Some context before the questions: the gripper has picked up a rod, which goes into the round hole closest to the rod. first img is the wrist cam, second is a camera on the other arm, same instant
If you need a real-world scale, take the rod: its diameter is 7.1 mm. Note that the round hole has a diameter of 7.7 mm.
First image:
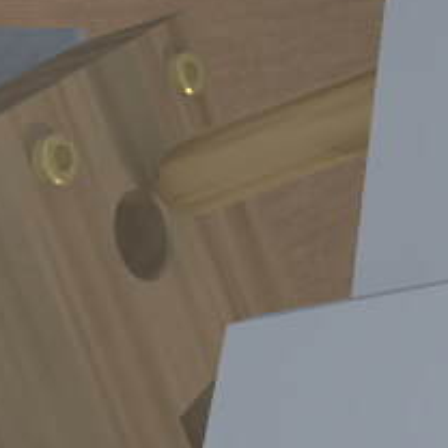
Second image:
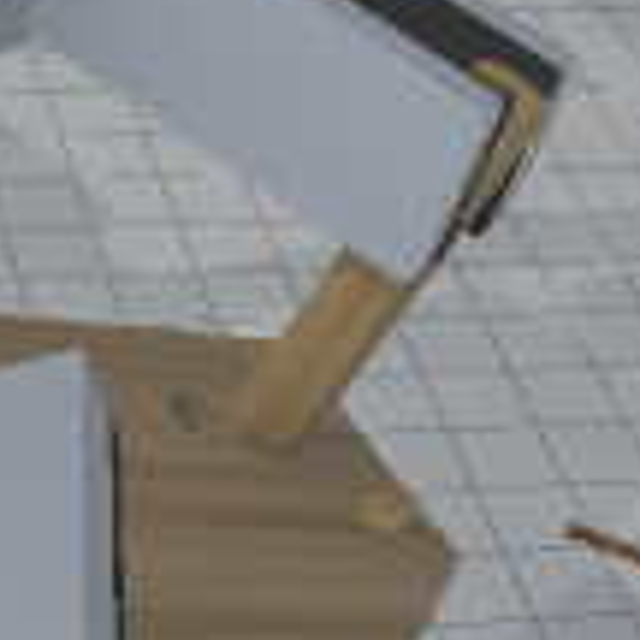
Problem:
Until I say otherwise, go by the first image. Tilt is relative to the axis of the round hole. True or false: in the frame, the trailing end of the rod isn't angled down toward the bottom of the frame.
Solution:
True
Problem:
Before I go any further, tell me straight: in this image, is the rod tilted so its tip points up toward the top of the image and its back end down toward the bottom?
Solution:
No
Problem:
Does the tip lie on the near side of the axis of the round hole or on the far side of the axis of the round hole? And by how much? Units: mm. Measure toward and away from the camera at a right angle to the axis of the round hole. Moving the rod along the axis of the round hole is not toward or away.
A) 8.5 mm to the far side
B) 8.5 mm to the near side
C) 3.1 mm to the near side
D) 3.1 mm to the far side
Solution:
D
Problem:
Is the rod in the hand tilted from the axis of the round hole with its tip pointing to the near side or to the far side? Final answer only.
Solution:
Near side
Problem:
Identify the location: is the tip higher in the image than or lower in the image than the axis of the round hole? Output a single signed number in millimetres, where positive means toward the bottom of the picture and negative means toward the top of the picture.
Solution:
-3.4
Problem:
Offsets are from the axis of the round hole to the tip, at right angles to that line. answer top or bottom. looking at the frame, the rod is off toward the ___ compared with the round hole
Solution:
top
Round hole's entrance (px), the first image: (144, 232)
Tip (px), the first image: (159, 188)
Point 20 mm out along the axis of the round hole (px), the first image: (341, 180)
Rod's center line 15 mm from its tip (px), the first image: (309, 131)
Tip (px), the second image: (255, 440)
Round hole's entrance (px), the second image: (211, 415)
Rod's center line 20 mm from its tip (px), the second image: (375, 277)
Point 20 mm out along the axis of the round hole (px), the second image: (298, 219)
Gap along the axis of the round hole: 0.3 mm
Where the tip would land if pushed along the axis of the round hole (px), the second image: (254, 443)
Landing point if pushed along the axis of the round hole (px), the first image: (157, 189)
